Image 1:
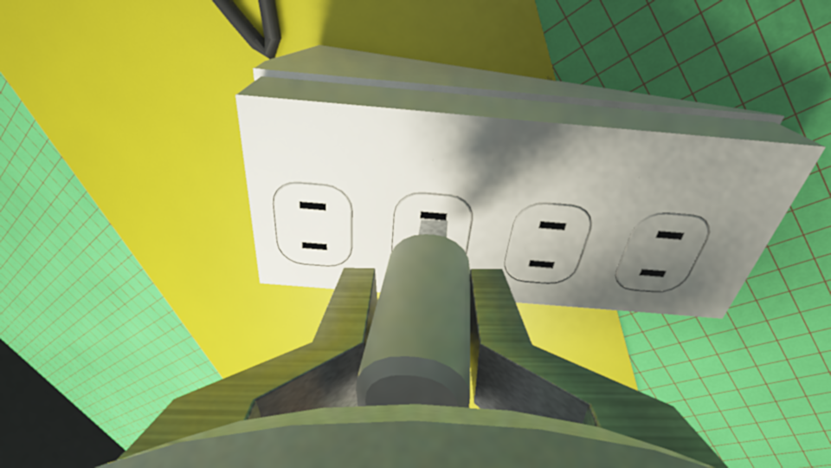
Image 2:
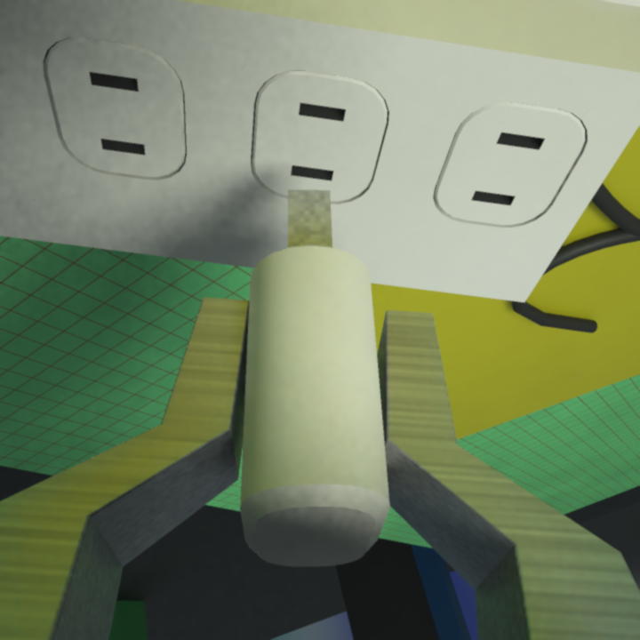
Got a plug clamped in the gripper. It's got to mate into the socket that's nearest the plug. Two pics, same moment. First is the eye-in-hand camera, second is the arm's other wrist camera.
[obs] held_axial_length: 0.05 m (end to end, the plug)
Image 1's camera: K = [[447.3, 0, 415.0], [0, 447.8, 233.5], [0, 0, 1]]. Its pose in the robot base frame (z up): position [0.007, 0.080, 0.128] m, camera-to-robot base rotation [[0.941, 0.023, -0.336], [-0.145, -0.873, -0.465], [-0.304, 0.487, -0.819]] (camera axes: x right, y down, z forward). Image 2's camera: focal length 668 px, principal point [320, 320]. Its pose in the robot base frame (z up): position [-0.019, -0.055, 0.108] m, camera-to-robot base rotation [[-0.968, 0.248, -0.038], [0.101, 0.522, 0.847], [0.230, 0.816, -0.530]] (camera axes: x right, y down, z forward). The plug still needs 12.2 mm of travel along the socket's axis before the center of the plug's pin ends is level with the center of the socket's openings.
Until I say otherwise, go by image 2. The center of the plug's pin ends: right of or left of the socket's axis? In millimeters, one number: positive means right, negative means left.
-0.4
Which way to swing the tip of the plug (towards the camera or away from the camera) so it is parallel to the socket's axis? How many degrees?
0°
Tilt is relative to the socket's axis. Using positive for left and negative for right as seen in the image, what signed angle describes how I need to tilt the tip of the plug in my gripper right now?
-5°
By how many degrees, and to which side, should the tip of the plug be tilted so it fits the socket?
5° to the right
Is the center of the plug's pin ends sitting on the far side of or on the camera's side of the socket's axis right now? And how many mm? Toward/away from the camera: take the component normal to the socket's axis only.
Far side, 5.3 mm
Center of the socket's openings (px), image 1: [431, 236]
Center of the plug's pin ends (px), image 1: [434, 244]
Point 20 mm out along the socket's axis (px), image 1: [431, 281]
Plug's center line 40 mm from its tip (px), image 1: [418, 374]
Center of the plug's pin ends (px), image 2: [307, 220]
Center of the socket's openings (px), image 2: [316, 144]
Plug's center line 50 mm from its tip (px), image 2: [313, 537]
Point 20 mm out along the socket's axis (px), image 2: [308, 235]
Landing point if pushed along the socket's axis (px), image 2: [312, 168]
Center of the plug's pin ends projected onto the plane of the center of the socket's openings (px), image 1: [433, 219]
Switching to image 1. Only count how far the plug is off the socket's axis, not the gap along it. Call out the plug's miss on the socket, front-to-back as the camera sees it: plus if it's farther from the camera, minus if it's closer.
-5.2 mm
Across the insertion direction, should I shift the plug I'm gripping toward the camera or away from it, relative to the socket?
I should shift it away from the camera.
